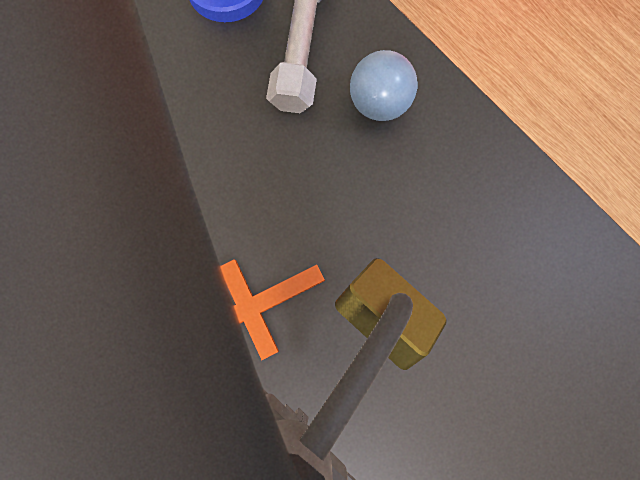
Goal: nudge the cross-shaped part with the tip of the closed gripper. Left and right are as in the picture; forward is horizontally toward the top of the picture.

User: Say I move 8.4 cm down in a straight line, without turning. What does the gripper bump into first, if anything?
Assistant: The table
